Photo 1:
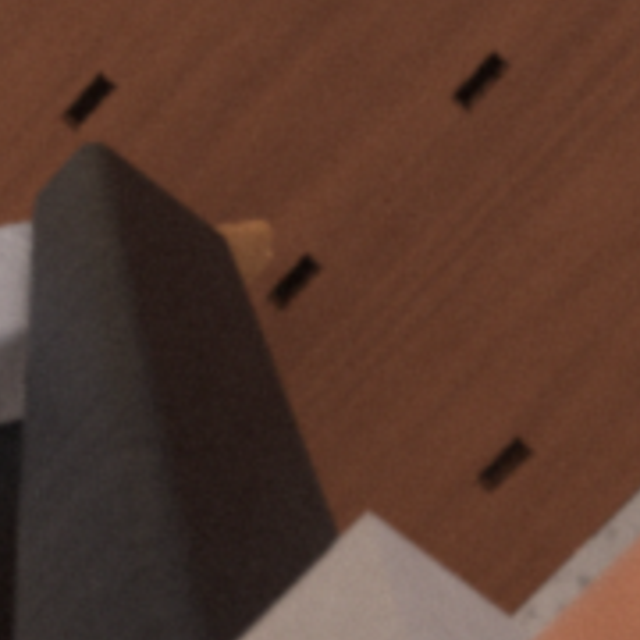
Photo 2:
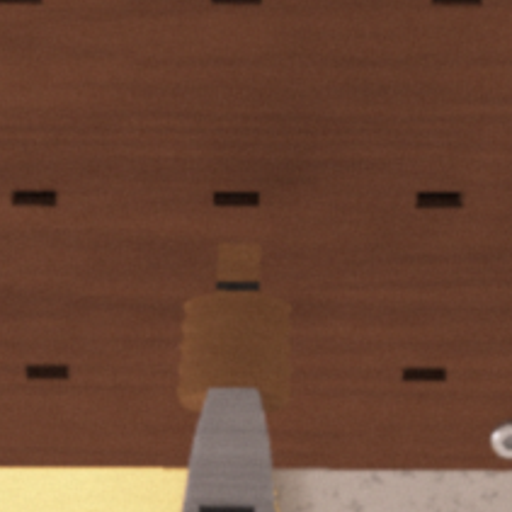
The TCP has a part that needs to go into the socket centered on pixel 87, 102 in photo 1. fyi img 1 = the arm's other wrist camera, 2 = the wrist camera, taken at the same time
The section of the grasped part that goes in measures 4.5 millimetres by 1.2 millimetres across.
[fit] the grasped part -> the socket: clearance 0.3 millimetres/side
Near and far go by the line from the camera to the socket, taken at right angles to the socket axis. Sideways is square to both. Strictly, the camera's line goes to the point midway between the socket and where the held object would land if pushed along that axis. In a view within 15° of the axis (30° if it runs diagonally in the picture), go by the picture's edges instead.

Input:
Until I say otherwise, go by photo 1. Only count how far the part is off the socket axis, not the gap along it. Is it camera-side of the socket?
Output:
No.
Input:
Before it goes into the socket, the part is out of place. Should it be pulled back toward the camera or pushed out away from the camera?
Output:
Pulled back
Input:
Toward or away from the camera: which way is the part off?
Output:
Away from the camera
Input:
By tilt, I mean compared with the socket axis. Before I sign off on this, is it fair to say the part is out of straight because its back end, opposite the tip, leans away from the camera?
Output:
No
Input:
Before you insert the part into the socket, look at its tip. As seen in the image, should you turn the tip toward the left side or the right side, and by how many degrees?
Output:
The left side, 16.5 degrees
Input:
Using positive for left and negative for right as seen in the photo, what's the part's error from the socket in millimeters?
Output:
-17.2 mm
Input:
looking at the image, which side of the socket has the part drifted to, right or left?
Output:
right
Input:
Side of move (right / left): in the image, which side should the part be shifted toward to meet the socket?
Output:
Left
